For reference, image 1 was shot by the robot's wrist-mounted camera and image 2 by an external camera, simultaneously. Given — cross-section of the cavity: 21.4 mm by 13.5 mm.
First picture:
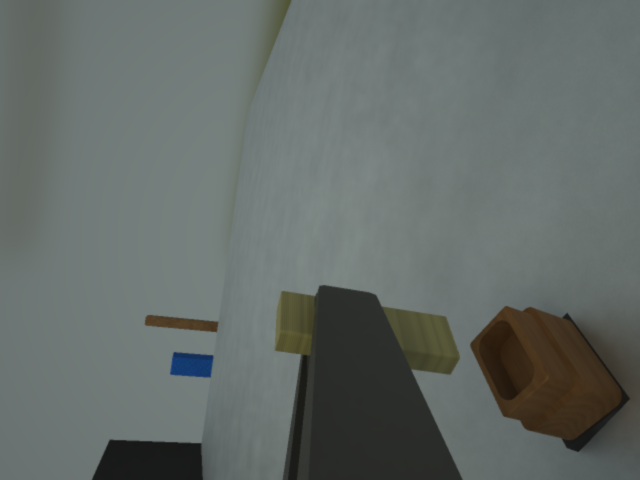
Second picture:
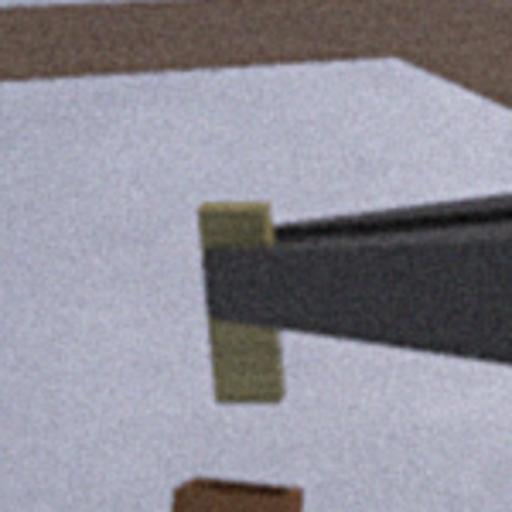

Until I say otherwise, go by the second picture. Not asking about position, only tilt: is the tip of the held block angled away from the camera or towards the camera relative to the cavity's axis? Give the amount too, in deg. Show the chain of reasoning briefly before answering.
If it were straight, the held block would be seen about 82° from end-on
It's seen about 70° from end-on
Its rear end leans 82 - 70 = 12° towards the camera, so its tip points away from the camera
Answer: away, 12°
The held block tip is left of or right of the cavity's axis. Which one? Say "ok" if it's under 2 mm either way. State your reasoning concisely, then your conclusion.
Tip at (250, 398), cavity at (239, 487)
Gap along the axis ≈ 20.0 mm
Pushed straight in, it lands at (244, 488)
Its miss has a component of 5.0 px right
Scale that way ≈ 4.58 px/mm
Offset = 5.0 / 4.58 = 1.1 mm
Answer: ok
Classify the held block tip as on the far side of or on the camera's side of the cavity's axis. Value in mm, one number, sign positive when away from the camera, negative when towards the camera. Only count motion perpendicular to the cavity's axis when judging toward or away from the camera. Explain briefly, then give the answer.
The second picture: tip at (250, 398), cavity at (239, 487)
The first picture: tip at (448, 344), cavity at (504, 358)
Let g be the gap along the axis, d the offset away from the second picture's camera, and s the offset to the right in the second picture
s ≈ 1.1 mm
In the second picture it looks 19.6 mm out along the axis: 0.98 g + 0.18 d = 19.6
In the first picture it looks 0.7 mm across the axis (down is positive): -0.91 d + 0.42 s = 0.7
Solving: g = 20.0 mm, d = -0.3 mm
Answer: -0.3
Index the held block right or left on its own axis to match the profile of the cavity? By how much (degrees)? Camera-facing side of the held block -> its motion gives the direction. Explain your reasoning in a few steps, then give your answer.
Across its tip, its midline runs from (217, 398) to (283, 399)
Matched to the cavity, that would run from (217, 398) to (283, 399)
So it's rolled about 0°
Answer: 0°
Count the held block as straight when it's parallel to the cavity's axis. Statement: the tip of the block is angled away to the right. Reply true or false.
true
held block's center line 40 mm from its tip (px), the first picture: (295, 322)
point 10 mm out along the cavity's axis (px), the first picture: (476, 350)
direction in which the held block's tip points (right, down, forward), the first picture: [0.97, 0.17, 0.16]
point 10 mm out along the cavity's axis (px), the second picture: (242, 443)
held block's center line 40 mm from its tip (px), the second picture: (235, 224)
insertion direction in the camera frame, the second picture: [-0.08, 0.99, 0.11]
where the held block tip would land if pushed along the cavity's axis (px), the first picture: (506, 361)
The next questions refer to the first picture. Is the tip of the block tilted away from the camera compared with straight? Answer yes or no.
no
